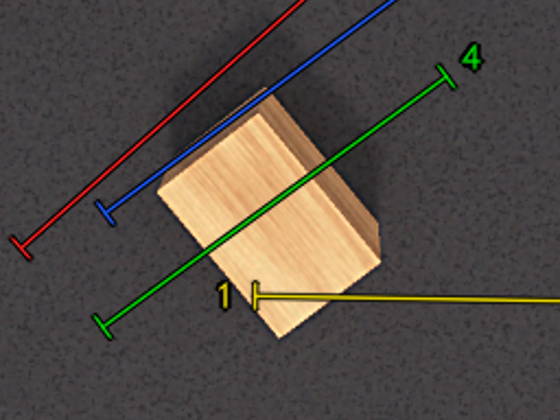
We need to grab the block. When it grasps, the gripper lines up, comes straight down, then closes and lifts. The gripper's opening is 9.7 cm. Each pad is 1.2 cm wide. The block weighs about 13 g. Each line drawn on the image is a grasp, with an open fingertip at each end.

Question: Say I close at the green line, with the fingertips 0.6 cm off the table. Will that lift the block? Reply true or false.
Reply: true
